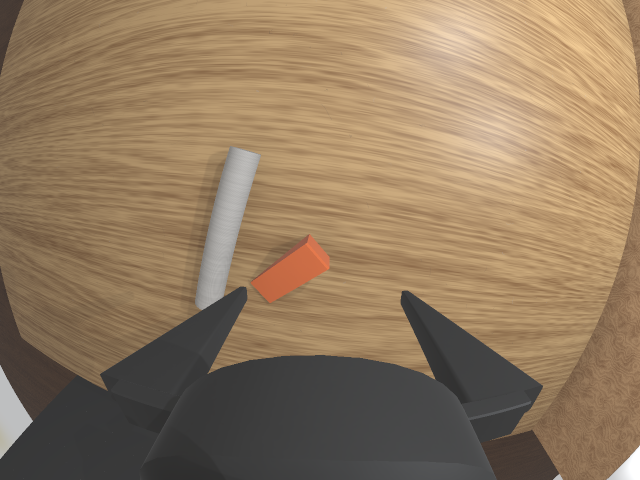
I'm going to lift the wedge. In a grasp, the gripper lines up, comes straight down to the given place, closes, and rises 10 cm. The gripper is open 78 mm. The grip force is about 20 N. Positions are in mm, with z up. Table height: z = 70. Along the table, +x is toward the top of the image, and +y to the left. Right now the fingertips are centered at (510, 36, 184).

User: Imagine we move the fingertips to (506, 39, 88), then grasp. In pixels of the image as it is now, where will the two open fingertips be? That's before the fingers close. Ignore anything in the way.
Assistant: (275, 247) and (368, 249)

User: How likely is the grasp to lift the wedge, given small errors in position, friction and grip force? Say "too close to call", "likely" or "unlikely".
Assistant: unlikely
